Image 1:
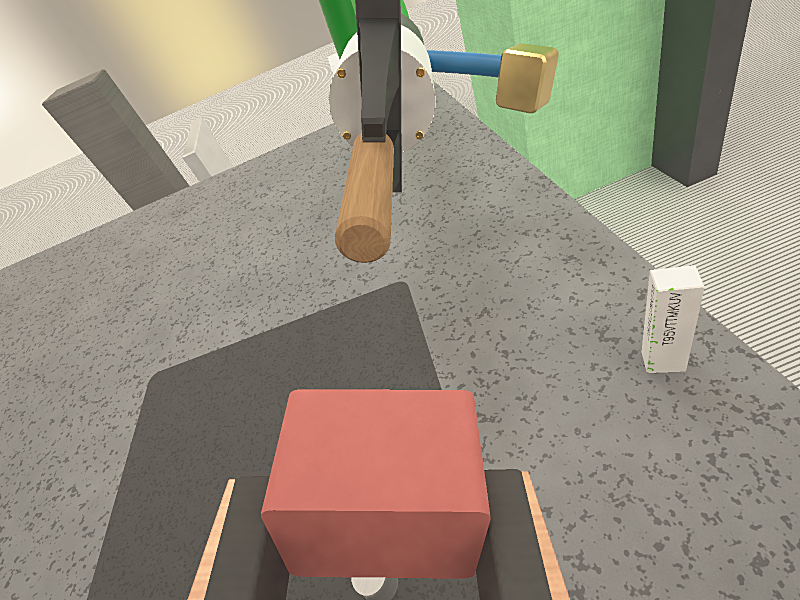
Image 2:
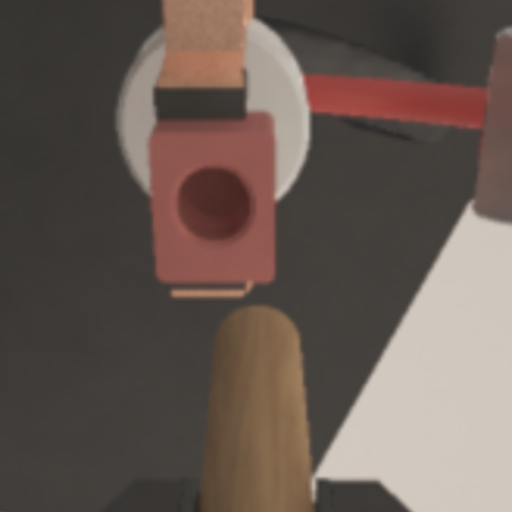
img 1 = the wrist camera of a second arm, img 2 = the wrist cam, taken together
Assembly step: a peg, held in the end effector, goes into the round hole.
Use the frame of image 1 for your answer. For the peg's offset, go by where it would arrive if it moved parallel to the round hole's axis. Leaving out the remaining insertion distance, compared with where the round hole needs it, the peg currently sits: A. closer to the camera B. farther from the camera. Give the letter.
A
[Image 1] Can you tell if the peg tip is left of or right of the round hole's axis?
left
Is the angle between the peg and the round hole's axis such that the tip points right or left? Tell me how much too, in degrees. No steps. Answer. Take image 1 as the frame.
0 degrees
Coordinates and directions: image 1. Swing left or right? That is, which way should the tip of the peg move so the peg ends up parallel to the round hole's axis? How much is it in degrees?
0 degrees
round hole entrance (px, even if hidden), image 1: x=389, y=433
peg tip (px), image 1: x=362, y=243
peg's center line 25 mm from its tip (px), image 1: x=366, y=206
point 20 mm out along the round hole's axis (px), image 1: x=391, y=370
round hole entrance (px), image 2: x=213, y=206
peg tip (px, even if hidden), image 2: x=257, y=341
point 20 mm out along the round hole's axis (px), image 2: x=209, y=229
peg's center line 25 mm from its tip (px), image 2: x=256, y=396
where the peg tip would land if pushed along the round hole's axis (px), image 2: x=256, y=243
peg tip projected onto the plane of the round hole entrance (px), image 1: x=341, y=403
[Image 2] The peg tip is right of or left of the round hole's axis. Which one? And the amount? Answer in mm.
13.1 mm right
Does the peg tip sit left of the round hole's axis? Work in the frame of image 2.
no
